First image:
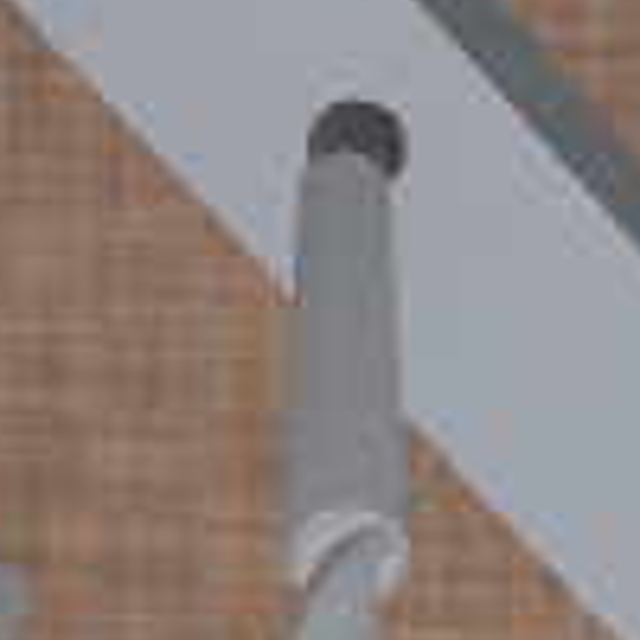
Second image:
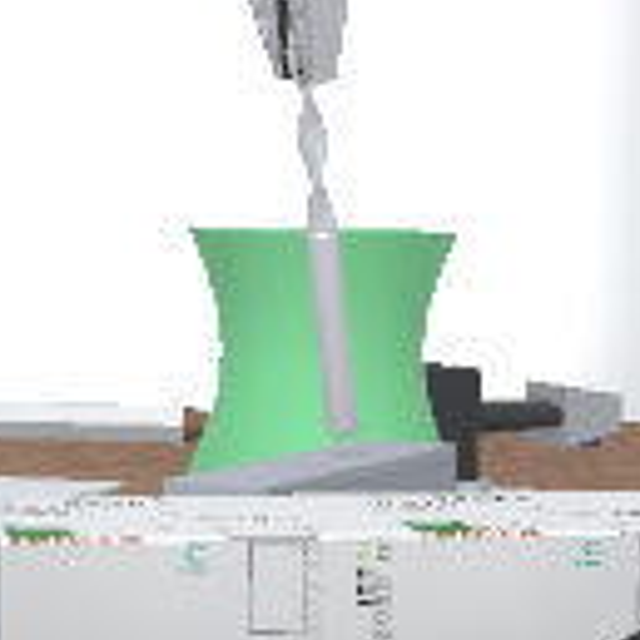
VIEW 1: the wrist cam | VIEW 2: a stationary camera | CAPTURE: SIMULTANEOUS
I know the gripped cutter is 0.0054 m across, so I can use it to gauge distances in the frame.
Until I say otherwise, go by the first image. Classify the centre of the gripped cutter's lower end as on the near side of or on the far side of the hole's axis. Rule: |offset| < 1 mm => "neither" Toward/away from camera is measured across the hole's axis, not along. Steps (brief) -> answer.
The first image: leading end at (344, 188), hole at (356, 147)
The second image: leading end at (343, 434), hole at (352, 454)
Let g be the gap along the axis, d the offset away from the first image's camera, and s the offset to the right in the first image
s ≈ -0.2 mm
In the first image it looks 2.5 mm out along the axis: 0.31 g + 0.95 d = 2.5
In the second image it looks 3.3 mm out along the axis: 0.99 g - 0.02 d - 0.11 s = 3.3
Solving: g = 3.3 mm, d = 1.5 mm
Final answer: Far side
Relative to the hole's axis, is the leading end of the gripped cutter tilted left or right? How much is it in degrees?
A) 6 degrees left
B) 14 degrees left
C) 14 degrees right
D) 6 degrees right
A
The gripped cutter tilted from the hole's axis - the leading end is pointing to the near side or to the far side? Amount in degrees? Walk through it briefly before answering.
If it were straight, the gripped cutter would be seen about 19° from end-on
It's seen about 28° from end-on
Its back end leans 28 - 19 = 9° to the far side, so its leading end points to the near side
Final answer: Near side, 9 degrees
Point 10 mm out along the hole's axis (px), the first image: (344, 203)
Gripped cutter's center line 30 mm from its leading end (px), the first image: (346, 504)
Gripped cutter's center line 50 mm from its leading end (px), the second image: (311, 135)
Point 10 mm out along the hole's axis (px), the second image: (353, 395)
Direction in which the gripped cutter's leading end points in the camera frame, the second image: [0.10, 0.93, 0.36]
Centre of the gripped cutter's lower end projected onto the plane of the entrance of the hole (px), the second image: (343, 454)
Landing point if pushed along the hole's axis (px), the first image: (348, 170)
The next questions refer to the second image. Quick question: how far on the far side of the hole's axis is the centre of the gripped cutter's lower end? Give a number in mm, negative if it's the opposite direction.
-0.1
